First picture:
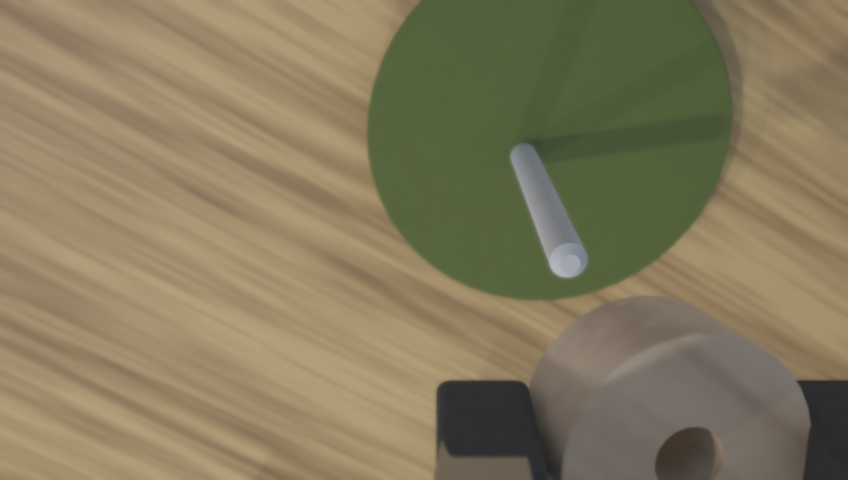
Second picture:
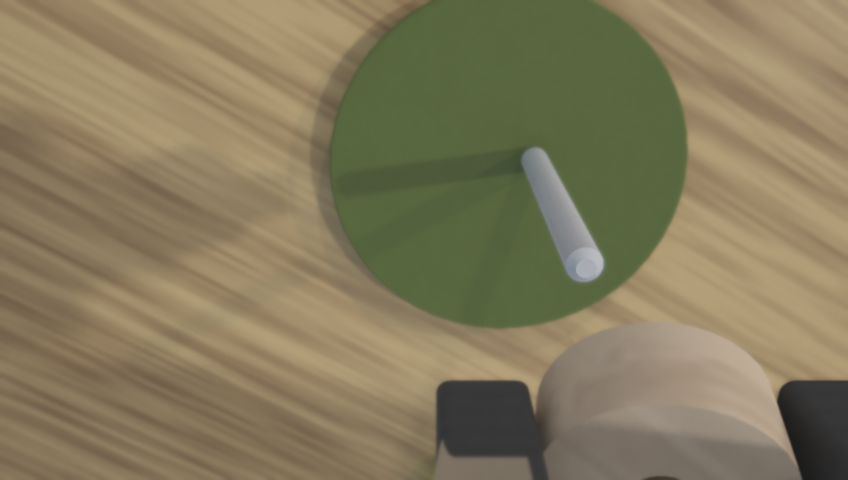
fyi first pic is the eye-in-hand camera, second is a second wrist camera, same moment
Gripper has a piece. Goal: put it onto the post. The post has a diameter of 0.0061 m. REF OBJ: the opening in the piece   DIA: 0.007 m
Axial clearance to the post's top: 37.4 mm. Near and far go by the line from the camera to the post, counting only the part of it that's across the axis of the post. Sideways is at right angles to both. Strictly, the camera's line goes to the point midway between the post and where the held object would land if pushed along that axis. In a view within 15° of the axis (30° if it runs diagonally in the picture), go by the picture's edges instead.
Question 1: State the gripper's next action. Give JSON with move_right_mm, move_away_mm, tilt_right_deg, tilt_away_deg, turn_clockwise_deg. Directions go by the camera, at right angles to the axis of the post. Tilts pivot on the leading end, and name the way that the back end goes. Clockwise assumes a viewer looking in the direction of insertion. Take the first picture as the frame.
{"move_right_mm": -0.3, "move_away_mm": 0.0, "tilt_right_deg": -13, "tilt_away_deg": 5, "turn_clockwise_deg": 0}
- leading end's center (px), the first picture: (633, 404)
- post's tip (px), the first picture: (570, 264)
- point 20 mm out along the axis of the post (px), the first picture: (597, 327)
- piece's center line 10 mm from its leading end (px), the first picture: (678, 449)
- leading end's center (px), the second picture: (651, 410)
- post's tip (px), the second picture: (586, 268)
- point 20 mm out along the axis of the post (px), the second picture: (616, 331)
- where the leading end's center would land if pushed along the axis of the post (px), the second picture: (584, 269)
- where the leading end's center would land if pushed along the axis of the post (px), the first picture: (572, 263)
